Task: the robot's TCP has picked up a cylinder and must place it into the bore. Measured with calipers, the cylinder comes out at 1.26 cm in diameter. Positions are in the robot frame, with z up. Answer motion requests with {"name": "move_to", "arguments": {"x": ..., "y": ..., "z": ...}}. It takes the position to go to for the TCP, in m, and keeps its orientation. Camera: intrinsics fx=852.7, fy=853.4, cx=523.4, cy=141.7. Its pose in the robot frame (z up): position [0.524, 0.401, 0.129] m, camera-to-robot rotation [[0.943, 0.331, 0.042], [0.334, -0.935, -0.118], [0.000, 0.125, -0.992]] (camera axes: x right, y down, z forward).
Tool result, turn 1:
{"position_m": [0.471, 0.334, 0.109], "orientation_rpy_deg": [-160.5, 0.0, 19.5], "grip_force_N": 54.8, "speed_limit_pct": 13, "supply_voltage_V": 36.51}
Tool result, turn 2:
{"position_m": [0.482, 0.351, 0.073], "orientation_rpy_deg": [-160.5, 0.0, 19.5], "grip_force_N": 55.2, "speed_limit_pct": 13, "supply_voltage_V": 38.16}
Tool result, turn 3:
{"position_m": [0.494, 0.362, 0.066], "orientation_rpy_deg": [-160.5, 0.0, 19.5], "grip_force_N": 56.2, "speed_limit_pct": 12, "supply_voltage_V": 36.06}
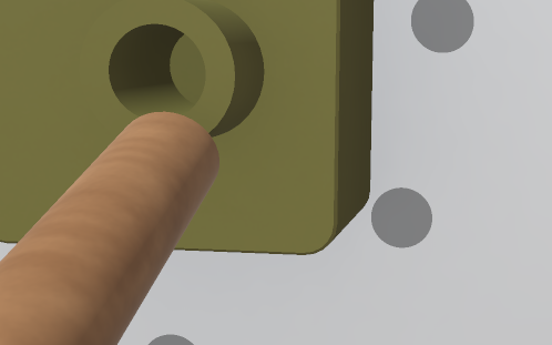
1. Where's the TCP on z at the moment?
0.066
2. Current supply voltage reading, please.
36.06 V
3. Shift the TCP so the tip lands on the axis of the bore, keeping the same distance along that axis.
{"name": "move_to", "arguments": {"x": 0.488, "y": 0.371, "z": 0.066}}
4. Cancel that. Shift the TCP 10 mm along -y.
{"name": "move_to", "arguments": {"x": 0.494, "y": 0.352, "z": 0.066}}
